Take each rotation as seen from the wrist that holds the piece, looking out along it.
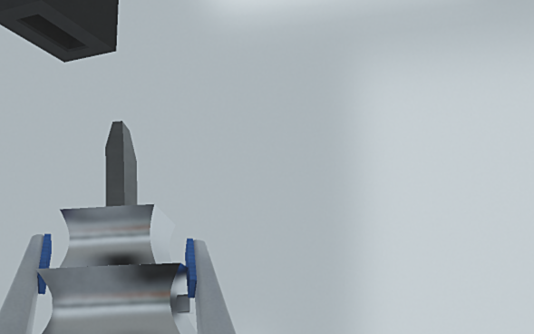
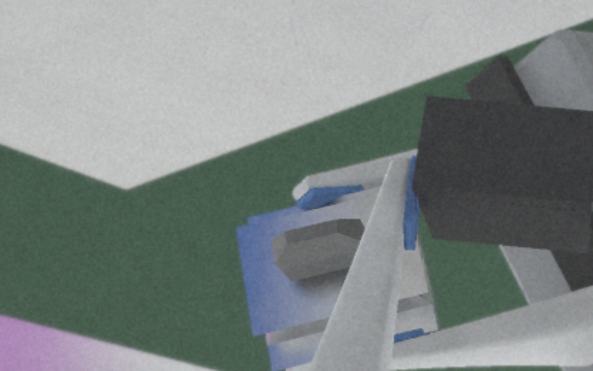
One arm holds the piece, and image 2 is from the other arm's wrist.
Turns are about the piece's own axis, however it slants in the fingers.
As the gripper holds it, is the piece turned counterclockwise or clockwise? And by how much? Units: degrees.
13 deg counterclockwise
